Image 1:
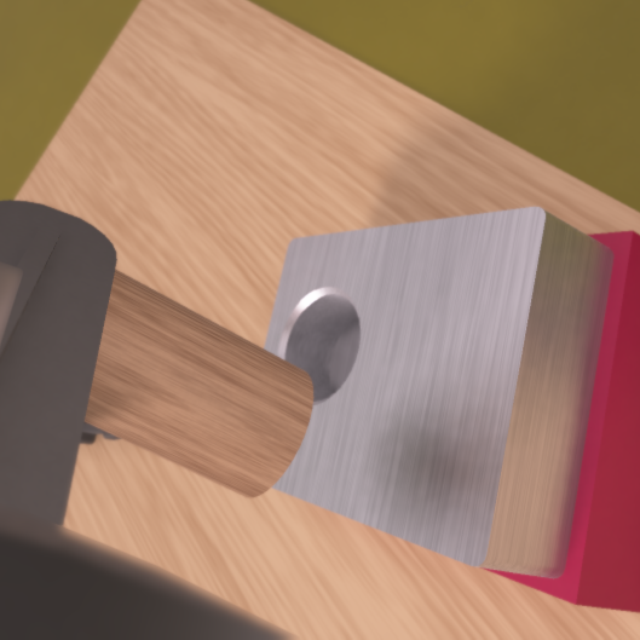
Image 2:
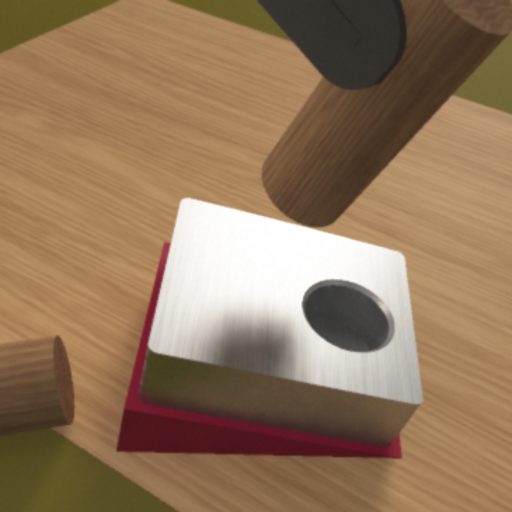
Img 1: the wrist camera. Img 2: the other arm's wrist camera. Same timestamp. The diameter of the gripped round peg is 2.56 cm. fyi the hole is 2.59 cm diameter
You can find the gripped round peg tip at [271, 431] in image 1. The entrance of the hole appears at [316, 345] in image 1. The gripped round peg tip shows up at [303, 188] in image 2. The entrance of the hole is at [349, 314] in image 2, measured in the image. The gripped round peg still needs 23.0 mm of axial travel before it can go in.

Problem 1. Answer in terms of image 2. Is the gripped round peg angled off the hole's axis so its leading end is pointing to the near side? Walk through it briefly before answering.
If it were straight, the gripped round peg would be seen about 56° from end-on
It's seen about 48° from end-on
Its rear end leans 56 - 48 = 8° to the near side, so its leading end points to the far side
Final answer: No

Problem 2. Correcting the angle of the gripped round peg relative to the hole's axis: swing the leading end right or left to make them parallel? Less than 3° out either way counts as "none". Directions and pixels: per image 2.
Right

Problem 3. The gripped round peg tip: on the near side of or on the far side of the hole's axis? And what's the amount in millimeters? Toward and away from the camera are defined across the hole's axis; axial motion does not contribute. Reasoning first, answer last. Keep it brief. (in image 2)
Image 2: leading end at [303, 188], hole at [349, 314]
Image 1: leading end at [271, 431], hole at [316, 345]
Let g be the gap along the axis, d the offset away from image 2's camera, and s the offset to the right in image 2
s ≈ -26.0 mm
In image 2 it looks 25.4 mm out along the axis: 0.74 g + 0.66 d + 0.06 s = 25.4
In image 1 it looks 17.7 mm across the axis (down is positive): 0.99 d - 0.11 s = 17.7
Solving: g = 23.1 mm, d = 15.0 mm
Final answer: Far side, 15.0 mm
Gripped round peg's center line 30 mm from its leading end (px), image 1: [130, 360]
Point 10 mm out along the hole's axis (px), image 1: [282, 334]
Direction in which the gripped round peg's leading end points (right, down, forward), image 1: [0.85, 0.47, 0.25]
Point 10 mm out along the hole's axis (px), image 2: [361, 290]
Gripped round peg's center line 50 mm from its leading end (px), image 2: [410, 54]
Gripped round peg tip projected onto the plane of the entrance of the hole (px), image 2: [281, 248]
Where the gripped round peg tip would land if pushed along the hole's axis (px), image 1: [360, 453]
